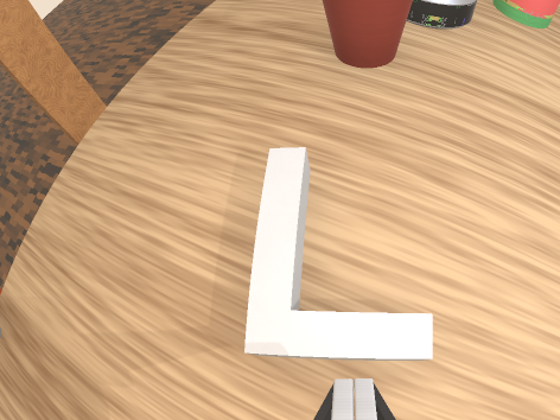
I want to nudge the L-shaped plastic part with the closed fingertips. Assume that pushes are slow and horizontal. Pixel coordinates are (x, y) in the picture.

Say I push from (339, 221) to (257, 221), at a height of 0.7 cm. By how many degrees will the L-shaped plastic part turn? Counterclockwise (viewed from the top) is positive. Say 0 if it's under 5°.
27
